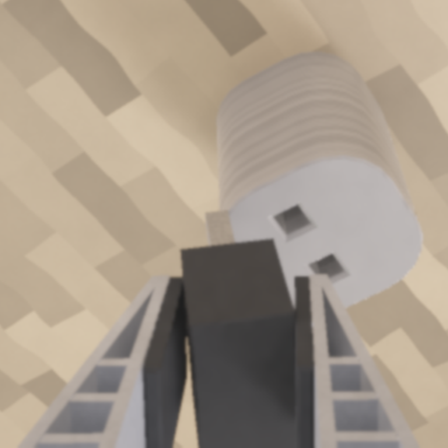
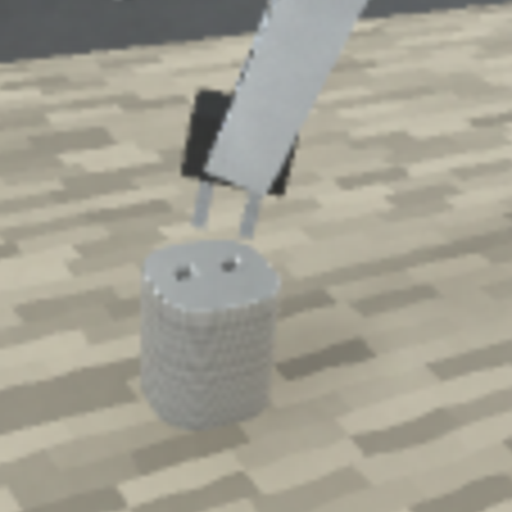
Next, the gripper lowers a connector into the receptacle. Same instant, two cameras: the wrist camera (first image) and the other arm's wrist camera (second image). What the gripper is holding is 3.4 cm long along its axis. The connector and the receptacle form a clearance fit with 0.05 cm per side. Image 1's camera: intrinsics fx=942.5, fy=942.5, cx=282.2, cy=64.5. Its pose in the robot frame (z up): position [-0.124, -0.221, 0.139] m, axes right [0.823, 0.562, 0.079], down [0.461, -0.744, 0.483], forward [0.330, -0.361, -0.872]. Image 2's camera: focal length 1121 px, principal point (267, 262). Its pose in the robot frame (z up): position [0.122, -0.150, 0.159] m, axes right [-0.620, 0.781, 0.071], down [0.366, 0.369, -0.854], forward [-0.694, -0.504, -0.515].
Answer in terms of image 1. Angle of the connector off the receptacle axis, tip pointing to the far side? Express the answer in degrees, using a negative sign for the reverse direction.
7.2

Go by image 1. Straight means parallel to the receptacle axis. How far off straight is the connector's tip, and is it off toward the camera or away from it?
7.2°, away from the camera

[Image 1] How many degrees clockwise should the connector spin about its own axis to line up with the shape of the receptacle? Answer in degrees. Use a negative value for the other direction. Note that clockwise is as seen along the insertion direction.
-28.5

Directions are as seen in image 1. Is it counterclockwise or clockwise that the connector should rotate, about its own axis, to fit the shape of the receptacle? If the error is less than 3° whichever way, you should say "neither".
Counterclockwise

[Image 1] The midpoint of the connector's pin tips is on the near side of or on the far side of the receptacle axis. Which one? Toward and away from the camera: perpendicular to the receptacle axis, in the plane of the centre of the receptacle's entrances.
Near side

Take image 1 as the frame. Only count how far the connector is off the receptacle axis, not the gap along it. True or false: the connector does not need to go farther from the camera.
False

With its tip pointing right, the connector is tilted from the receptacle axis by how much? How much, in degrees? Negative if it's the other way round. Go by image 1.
-5.5

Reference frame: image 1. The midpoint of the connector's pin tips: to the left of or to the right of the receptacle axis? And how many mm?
Left, 14.7 mm

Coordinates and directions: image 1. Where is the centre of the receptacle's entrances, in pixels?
(310, 247)

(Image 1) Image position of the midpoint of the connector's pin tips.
(219, 253)

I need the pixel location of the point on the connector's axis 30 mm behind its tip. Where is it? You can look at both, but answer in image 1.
(243, 378)

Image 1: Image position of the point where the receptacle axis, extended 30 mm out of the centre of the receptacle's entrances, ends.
(333, 390)

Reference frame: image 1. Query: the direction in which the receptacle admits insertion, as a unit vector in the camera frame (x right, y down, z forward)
[-0.08, -0.48, 0.87]

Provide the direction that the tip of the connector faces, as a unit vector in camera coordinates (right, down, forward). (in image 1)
[-0.17, -0.36, 0.92]

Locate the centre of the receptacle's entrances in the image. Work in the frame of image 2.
(208, 267)

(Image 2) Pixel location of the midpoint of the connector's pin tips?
(222, 229)

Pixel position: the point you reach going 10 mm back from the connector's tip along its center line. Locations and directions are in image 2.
(229, 196)

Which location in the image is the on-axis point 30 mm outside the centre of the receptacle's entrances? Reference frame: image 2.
(214, 154)

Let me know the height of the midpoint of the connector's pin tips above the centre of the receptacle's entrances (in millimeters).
2.5 mm

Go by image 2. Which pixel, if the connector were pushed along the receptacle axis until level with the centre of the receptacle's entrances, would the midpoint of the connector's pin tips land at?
(222, 237)

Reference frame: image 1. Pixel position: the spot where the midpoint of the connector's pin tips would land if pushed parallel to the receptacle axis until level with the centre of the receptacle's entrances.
(218, 243)

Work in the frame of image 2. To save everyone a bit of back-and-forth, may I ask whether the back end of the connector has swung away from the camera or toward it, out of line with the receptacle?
Toward
